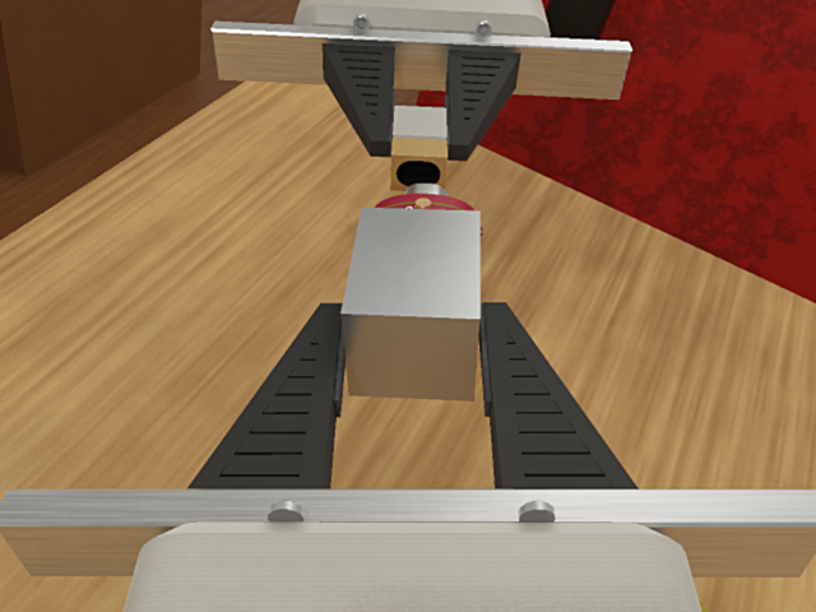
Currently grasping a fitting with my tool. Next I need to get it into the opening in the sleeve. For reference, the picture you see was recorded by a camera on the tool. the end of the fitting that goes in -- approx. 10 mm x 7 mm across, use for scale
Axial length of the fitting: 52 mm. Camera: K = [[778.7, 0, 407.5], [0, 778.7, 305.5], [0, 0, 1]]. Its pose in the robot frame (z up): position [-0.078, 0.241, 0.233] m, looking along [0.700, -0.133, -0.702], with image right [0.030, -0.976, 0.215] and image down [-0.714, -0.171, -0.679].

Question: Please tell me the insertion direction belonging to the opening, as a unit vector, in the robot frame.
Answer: [1.00, 0.00, -0.04]
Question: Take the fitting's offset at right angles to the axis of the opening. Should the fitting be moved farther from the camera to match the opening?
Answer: No
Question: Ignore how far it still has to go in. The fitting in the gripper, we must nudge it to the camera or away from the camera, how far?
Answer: To the camera, 1.1 mm.
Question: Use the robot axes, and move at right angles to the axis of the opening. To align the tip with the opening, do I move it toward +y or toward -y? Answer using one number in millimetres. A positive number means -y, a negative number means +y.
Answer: -2.0
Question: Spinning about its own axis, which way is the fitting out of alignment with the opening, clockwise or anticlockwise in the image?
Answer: It's out anticlockwise.
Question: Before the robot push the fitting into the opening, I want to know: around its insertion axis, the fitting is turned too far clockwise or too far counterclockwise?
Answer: Too far counterclockwise
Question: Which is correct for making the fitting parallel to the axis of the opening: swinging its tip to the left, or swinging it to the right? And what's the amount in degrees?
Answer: left, 3°
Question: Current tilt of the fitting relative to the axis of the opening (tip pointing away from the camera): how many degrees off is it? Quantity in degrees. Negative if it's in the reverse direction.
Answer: 1
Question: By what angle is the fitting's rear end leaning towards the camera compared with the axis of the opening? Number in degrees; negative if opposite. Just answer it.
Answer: 1
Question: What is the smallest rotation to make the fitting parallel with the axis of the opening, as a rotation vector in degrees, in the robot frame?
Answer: [0, 0, 3]
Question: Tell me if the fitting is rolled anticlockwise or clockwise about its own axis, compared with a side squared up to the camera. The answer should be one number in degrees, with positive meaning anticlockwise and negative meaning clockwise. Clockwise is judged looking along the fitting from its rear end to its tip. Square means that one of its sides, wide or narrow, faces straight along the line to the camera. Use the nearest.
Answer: 4
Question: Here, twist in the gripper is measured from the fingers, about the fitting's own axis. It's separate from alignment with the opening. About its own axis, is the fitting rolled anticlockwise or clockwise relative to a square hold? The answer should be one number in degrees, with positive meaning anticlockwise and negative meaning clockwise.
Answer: 0
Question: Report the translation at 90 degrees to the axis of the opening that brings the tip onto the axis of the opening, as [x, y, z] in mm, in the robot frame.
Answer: [0.0, 2.0, 0.6]
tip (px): (425, 196)
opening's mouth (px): (418, 174)
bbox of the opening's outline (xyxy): [396, 160, 440, 187]
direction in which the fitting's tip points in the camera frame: [0.07, -0.67, 0.74]
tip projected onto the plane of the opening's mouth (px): (426, 178)
